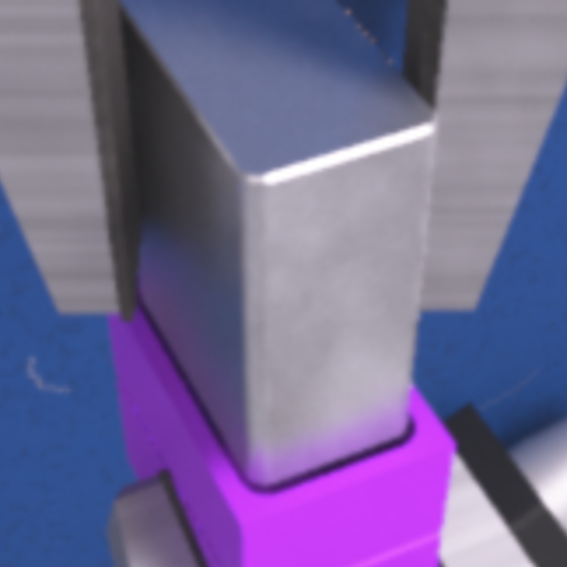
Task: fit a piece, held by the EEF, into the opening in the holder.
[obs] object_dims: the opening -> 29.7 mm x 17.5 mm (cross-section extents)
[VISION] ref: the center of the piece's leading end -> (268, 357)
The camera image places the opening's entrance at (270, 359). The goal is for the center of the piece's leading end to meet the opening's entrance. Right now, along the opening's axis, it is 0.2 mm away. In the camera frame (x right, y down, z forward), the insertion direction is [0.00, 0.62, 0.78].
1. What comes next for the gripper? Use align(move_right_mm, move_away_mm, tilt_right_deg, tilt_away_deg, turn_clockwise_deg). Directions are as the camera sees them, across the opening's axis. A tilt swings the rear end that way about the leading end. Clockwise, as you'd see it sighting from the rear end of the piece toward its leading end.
align(0.2, -0.1, 0, 0, 0)
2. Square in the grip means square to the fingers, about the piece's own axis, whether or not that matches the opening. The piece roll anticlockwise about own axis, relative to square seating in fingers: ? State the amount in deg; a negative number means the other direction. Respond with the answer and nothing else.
+25
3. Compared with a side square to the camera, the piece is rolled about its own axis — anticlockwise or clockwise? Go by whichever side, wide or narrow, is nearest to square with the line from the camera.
anticlockwise
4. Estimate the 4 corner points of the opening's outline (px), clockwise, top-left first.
(127, 288), (286, 236), (427, 437), (252, 503)
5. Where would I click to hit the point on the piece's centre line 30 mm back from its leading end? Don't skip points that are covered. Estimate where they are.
(265, 94)
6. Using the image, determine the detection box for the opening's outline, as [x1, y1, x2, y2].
[127, 236, 427, 503]
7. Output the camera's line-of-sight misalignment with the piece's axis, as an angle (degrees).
43°
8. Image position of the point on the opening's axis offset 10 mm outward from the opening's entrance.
(269, 283)
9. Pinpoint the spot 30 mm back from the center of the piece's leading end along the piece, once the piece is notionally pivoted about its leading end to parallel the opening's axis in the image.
(264, 94)
